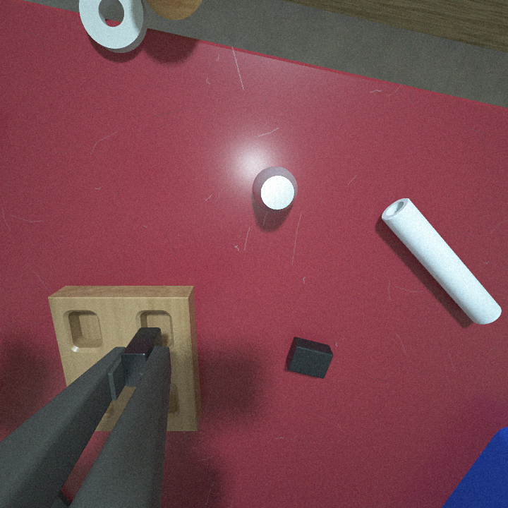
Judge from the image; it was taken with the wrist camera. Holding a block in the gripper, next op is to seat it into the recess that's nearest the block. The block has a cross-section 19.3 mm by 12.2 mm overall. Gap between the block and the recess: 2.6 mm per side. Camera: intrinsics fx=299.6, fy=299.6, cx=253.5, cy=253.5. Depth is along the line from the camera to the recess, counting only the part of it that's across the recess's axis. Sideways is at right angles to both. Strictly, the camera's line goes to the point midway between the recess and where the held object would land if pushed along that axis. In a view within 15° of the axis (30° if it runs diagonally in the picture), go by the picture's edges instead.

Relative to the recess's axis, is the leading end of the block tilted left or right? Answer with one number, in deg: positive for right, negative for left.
0
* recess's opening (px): [155, 331]
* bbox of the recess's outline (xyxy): [138, 313, 171, 349]
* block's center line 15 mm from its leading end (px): [142, 358]
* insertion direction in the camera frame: [0.00, -0.28, 0.96]
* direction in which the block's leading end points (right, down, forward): [0.00, -0.29, 0.96]
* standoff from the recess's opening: 10 mm
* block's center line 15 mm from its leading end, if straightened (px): [142, 358]
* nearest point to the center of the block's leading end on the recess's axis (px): [149, 340]
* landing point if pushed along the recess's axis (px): [156, 333]
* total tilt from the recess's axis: 0 degrees
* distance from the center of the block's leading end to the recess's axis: 1 mm
